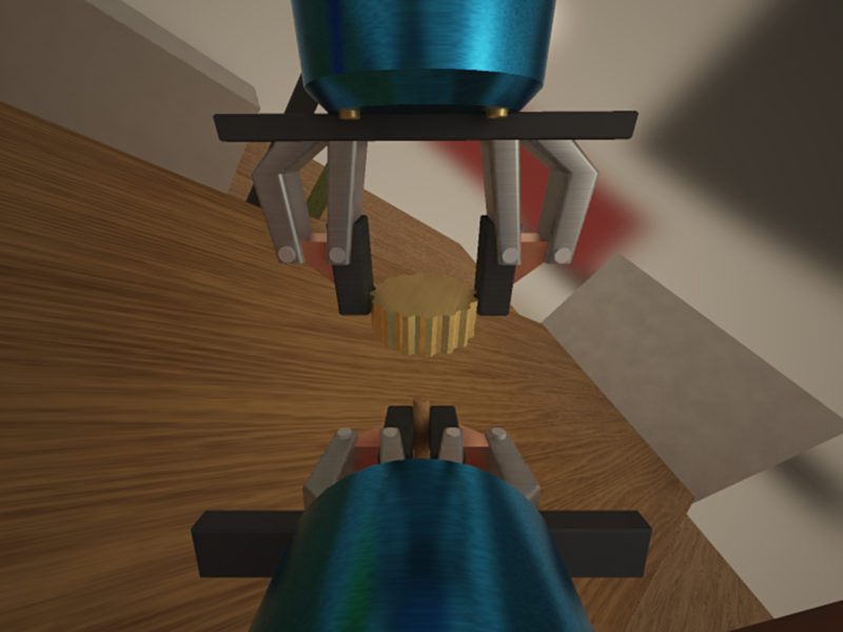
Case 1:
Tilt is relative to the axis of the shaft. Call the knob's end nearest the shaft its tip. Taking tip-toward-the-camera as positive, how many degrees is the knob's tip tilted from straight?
-14.5 degrees
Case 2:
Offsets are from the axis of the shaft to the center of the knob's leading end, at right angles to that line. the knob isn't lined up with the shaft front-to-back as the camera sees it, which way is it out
back, away from the camera
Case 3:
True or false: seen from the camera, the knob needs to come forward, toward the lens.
True
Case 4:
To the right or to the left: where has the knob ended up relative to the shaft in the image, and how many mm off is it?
To the right, 0.8 mm
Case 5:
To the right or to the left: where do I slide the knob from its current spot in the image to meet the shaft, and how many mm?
To the left, 0.8 mm
